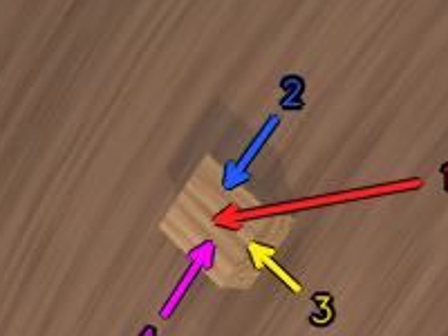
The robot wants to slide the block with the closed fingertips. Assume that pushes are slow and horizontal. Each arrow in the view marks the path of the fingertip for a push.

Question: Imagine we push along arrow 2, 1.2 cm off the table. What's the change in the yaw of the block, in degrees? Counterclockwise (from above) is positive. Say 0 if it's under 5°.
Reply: 25
